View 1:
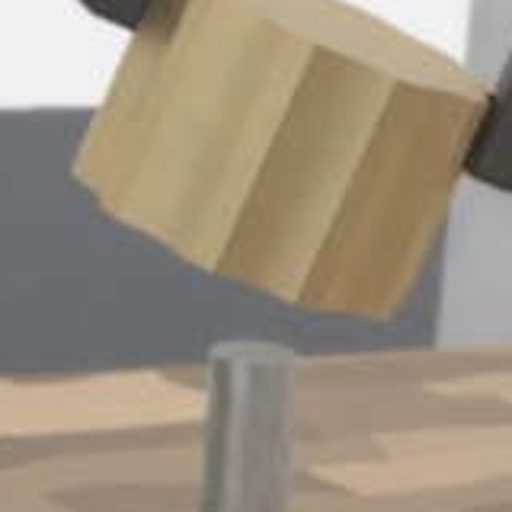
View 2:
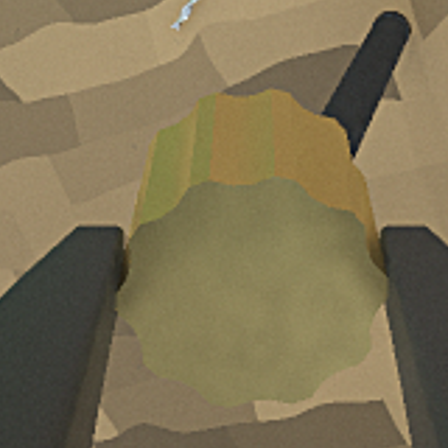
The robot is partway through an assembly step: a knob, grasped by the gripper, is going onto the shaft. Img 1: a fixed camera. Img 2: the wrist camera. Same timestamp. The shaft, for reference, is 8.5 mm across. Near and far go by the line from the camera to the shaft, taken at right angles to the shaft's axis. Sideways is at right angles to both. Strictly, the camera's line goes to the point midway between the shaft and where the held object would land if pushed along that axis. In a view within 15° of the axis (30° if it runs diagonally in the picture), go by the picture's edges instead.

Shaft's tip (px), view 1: (255, 352)
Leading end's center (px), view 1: (239, 237)
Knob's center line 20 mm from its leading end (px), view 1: (320, 59)
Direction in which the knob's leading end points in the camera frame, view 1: [-0.42, 0.89, 0.18]
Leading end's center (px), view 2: (251, 191)
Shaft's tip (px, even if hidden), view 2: (276, 253)
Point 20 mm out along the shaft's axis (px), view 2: (235, 332)
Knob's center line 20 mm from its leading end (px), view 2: (251, 276)
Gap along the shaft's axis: 7.7 mm
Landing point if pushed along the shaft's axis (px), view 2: (267, 167)
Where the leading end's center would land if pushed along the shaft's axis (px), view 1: (234, 310)
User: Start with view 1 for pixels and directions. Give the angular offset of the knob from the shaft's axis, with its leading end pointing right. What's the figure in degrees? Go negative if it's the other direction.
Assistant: -19.2
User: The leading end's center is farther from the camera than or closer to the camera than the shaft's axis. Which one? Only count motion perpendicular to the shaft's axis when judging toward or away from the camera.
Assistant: Farther
